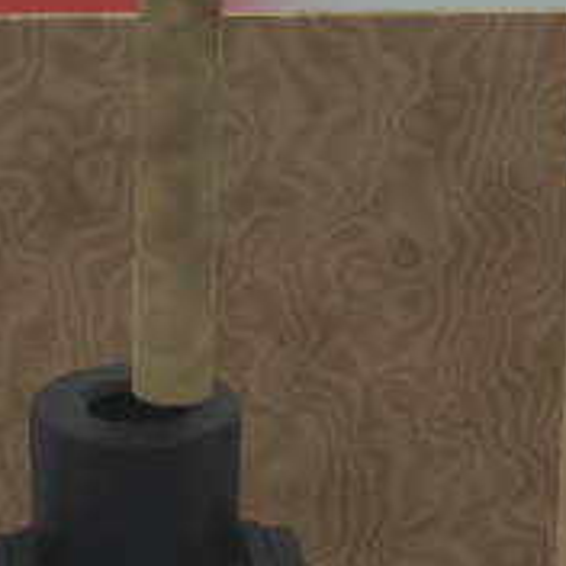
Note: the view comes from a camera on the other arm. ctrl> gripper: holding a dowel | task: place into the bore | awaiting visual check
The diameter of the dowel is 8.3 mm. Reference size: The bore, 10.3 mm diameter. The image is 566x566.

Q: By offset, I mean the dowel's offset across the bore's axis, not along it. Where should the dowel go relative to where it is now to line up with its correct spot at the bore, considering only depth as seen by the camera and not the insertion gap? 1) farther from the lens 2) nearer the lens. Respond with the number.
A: 2
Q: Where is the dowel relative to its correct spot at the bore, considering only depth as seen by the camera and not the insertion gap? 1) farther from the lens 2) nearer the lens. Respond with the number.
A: 1
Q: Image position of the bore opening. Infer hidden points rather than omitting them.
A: (136, 400)
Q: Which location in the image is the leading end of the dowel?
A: (172, 390)
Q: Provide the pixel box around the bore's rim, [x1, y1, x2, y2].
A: [86, 381, 186, 420]
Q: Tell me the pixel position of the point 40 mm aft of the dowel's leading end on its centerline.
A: (180, 4)
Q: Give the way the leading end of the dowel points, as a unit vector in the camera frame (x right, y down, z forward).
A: [-0.02, 0.98, 0.17]
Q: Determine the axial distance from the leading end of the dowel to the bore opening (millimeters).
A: 0.4 mm
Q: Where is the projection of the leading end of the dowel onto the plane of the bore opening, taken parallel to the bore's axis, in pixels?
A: (172, 393)
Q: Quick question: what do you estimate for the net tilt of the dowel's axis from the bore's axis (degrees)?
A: 1°
